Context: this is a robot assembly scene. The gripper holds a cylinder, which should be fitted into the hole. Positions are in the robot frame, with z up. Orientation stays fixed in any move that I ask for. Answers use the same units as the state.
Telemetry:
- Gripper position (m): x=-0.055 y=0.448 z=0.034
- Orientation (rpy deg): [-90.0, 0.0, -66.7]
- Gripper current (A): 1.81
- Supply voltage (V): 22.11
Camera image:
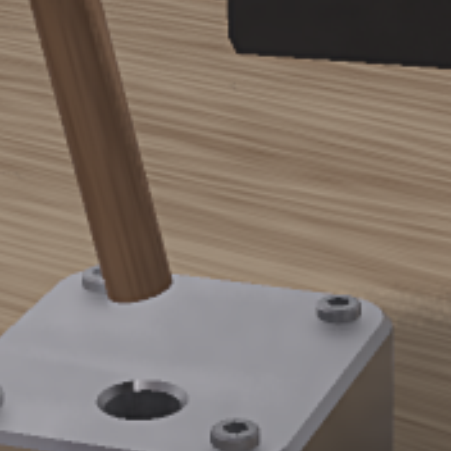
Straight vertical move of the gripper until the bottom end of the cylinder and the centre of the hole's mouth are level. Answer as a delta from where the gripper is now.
x=0.000 y=0.000 z=-0.011
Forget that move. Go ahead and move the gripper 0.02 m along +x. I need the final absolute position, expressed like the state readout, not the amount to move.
x=-0.035 y=0.448 z=0.034
